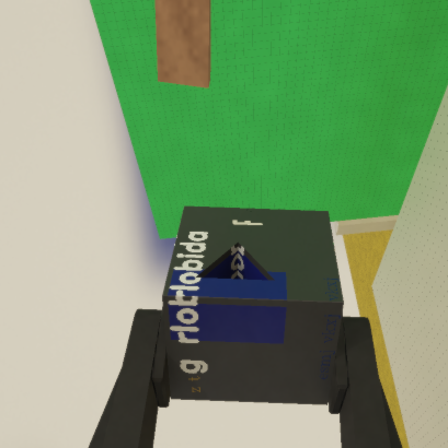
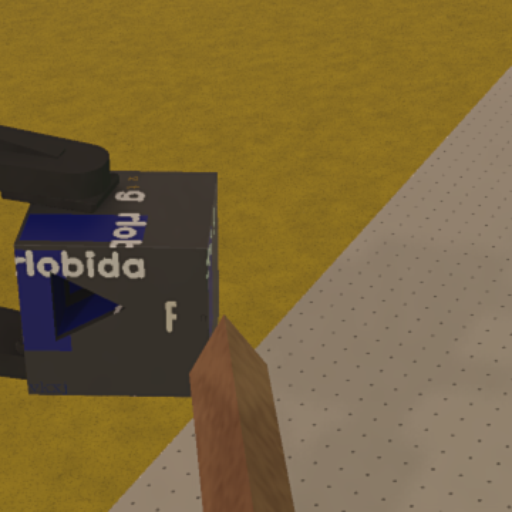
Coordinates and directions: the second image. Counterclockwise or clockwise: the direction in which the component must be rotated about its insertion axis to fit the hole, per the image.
counterclockwise

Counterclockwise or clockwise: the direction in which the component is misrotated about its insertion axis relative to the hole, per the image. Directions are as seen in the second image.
clockwise

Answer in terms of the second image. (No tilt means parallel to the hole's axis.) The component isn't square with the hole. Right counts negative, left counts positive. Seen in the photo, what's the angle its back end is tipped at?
-8°

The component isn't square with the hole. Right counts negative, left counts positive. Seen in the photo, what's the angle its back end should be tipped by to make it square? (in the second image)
8°

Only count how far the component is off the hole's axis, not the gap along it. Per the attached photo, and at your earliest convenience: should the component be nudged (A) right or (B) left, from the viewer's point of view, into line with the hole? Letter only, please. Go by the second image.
B

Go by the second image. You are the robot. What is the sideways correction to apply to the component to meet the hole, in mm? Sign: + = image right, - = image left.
-23 mm

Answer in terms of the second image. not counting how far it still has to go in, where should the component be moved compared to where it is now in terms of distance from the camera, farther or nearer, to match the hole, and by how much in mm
farther, 14 mm
